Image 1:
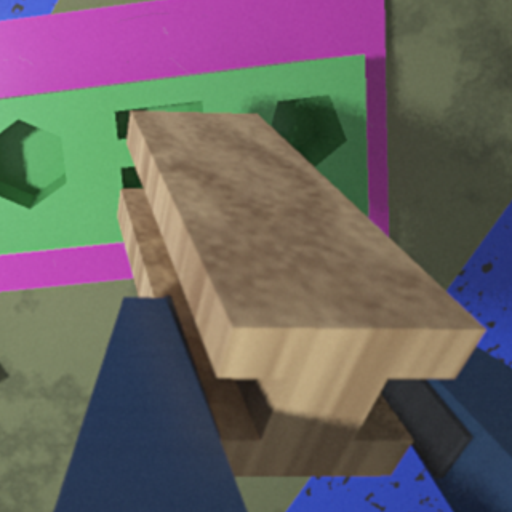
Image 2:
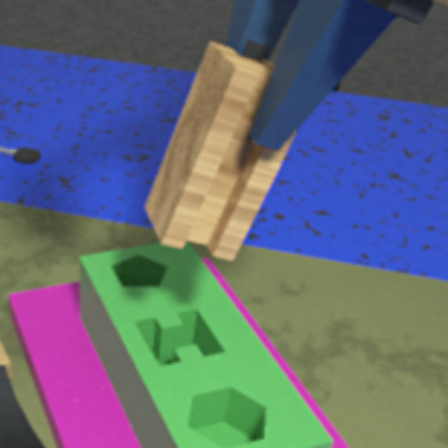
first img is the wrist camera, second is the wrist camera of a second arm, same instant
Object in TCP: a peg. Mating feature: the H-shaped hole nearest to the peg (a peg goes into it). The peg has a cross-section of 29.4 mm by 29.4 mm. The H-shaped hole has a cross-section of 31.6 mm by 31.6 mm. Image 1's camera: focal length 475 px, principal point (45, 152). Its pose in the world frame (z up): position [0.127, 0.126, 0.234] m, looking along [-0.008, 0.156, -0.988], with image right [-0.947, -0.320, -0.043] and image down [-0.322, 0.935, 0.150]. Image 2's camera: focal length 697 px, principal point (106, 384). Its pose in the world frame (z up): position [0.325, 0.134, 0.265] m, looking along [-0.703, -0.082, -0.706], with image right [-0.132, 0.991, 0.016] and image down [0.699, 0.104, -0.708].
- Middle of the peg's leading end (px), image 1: (183, 167)
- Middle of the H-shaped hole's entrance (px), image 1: (162, 148)
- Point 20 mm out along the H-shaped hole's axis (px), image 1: (174, 157)
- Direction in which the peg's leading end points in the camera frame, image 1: [-0.02, -0.46, 0.89]
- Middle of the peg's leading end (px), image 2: (187, 233)
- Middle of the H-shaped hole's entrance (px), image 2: (178, 336)
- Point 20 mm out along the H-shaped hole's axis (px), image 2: (183, 301)
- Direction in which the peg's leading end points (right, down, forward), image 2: [-0.32, 0.75, 0.57]
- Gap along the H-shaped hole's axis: 58.5 mm
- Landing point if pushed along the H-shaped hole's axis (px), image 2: (174, 347)
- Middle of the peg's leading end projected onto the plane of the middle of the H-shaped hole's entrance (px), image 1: (144, 138)
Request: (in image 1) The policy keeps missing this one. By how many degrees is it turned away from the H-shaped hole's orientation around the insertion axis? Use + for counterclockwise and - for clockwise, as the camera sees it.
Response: -9°
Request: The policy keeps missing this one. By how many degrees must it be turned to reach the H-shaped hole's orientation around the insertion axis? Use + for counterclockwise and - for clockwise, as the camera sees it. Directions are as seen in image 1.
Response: 9°
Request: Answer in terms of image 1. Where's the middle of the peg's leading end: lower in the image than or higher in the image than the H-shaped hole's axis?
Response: Higher
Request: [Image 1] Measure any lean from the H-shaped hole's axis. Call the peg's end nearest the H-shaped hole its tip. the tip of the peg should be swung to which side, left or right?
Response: right
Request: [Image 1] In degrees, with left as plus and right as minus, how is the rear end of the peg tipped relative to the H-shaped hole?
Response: -4°
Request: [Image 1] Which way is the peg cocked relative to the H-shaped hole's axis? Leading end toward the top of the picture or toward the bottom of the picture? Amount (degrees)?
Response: 19° up
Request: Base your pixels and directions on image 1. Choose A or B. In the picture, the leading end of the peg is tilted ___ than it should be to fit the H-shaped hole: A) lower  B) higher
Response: B
